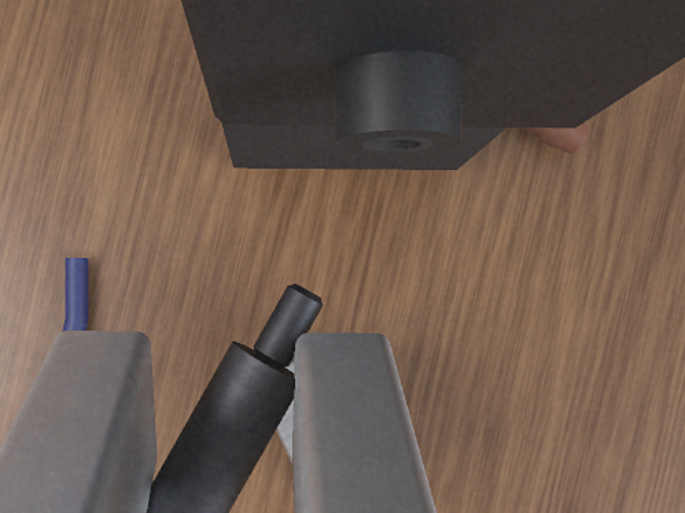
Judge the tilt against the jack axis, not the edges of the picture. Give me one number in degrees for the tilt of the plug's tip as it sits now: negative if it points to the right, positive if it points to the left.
-29°

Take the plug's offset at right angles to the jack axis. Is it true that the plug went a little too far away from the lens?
Yes

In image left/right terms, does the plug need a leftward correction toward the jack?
No
